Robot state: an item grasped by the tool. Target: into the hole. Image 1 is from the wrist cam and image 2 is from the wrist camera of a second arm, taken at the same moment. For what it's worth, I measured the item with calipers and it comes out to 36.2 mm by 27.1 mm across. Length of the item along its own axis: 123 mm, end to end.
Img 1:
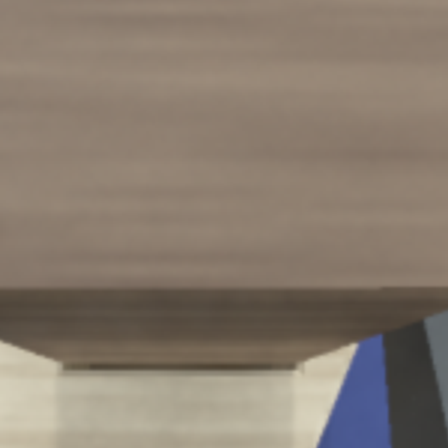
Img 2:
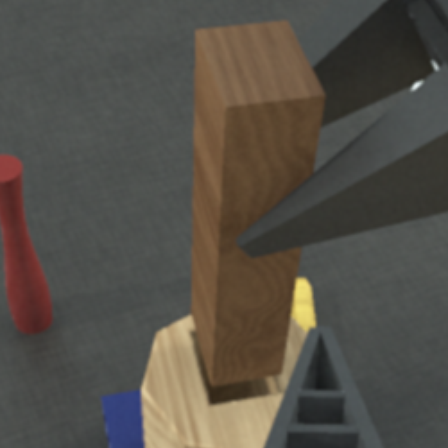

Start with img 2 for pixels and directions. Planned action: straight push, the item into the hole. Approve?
Yes. It's lined up and straight, so push it straight in.

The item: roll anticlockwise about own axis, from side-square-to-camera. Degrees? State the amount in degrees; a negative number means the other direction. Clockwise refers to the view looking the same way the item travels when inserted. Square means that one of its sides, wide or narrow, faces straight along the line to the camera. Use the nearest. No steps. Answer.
18
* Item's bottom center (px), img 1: (180, 273)
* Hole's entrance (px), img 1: (180, 281)
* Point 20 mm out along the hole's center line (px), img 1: (180, 267)
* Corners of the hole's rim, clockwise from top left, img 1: (64, 194), (296, 194), (298, 369), (62, 369)
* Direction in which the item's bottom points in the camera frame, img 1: [0.00, 0.16, 0.99]
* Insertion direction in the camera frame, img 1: [0.00, 0.16, 0.99]
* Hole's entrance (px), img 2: (234, 359)
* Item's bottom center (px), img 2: (235, 343)
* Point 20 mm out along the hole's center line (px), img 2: (237, 327)
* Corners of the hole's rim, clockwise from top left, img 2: (190, 329), (257, 319), (281, 391), (210, 404)
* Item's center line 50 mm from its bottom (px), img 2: (242, 251)
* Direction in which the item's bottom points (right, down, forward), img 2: [-0.03, 0.61, 0.79]
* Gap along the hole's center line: 10.7 mm
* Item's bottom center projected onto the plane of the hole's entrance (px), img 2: (234, 360)
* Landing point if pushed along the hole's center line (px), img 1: (180, 280)

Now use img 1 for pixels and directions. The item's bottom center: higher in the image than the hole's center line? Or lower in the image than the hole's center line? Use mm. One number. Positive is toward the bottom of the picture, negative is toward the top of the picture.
-0.3
